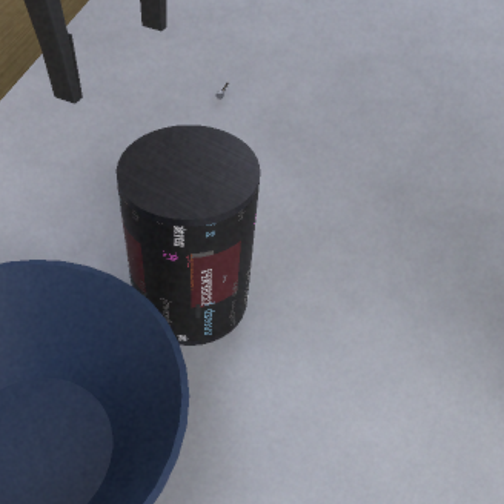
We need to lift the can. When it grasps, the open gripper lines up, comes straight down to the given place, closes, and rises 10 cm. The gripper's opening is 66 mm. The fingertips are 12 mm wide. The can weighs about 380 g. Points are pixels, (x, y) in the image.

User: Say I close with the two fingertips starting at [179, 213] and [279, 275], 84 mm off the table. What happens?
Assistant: A finger hits the can on the way in.
